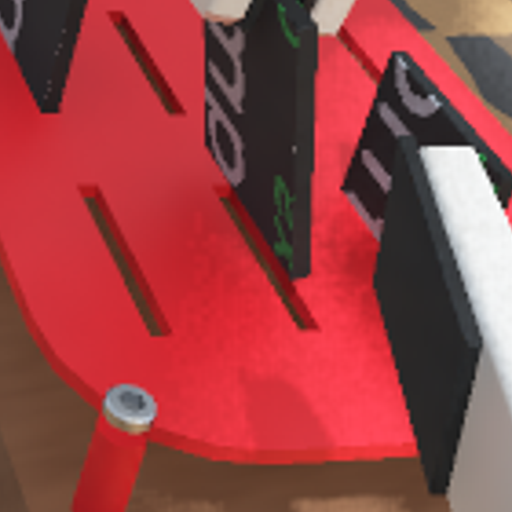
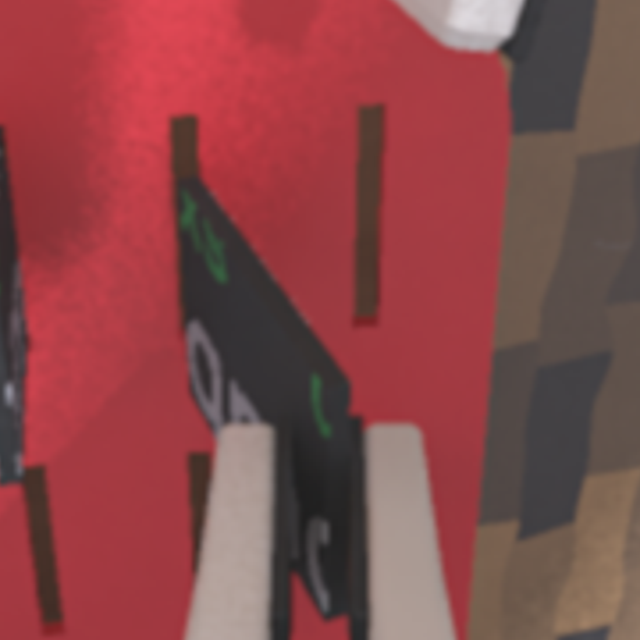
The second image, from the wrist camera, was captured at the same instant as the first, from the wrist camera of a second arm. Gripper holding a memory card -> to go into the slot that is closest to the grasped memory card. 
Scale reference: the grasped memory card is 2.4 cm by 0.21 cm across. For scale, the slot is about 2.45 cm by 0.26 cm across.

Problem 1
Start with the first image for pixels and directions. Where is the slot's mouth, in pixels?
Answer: (263, 254)
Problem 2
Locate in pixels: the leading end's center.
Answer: (254, 208)
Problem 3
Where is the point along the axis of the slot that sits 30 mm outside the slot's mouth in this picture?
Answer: (345, 19)
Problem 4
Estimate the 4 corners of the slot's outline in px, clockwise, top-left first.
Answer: (211, 185), (231, 185), (322, 330), (299, 331)
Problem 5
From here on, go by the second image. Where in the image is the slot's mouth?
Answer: (188, 232)
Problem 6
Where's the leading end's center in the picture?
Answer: (193, 288)
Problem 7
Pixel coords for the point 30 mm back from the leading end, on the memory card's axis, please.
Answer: (327, 493)
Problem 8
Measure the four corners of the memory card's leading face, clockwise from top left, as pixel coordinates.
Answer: (175, 178), (198, 173), (209, 387), (188, 393)
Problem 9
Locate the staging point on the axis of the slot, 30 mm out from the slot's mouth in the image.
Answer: (212, 446)
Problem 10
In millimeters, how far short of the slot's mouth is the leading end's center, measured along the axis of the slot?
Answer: 3 mm
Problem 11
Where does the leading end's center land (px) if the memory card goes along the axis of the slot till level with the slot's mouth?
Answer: (191, 271)
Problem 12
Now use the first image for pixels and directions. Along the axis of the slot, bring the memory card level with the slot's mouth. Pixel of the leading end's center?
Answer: (247, 229)
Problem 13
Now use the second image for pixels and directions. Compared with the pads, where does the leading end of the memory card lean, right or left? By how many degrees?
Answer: left, 24°
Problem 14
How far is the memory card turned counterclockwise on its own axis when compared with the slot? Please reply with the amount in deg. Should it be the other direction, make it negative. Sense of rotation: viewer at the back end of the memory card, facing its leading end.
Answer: 0
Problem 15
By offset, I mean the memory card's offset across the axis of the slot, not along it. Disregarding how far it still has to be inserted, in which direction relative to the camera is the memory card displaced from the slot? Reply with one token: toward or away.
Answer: away
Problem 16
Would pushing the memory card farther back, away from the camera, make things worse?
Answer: Yes
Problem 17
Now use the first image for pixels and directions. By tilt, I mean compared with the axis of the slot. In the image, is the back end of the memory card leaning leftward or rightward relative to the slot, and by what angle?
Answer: Leftward, 14°
